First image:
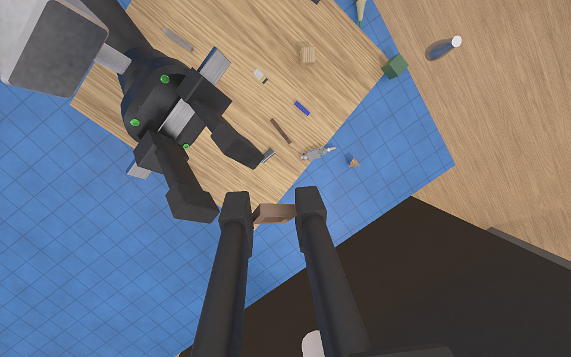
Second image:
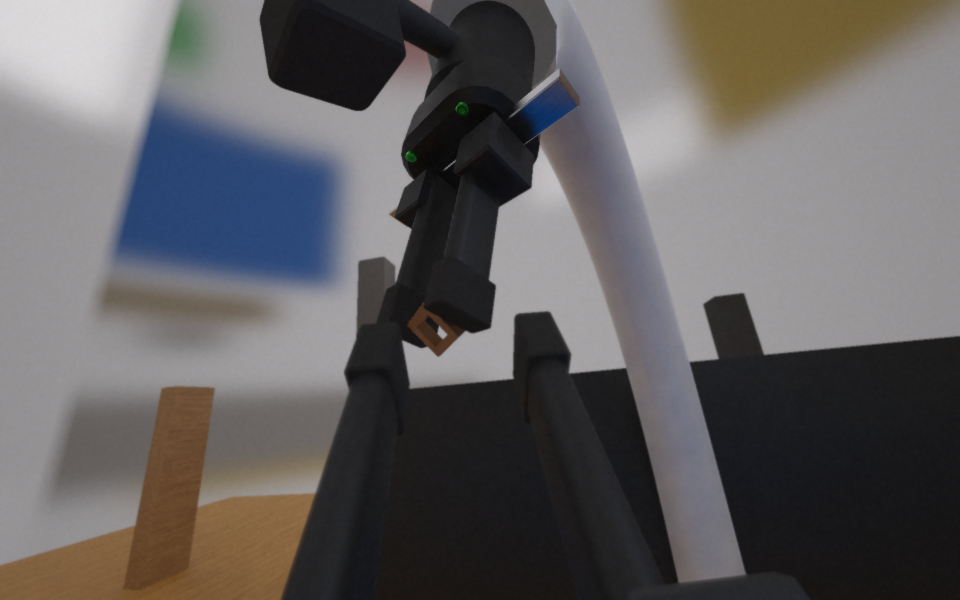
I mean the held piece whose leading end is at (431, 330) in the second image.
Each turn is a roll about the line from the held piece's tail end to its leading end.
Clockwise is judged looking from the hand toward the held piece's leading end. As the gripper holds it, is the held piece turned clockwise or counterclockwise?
Clockwise
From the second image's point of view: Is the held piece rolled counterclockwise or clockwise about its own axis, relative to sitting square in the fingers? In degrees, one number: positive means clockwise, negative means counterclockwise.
-19
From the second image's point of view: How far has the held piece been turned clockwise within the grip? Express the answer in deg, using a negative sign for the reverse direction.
-19
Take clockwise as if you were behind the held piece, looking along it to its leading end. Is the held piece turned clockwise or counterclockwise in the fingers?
Clockwise
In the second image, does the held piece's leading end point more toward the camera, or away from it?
Toward
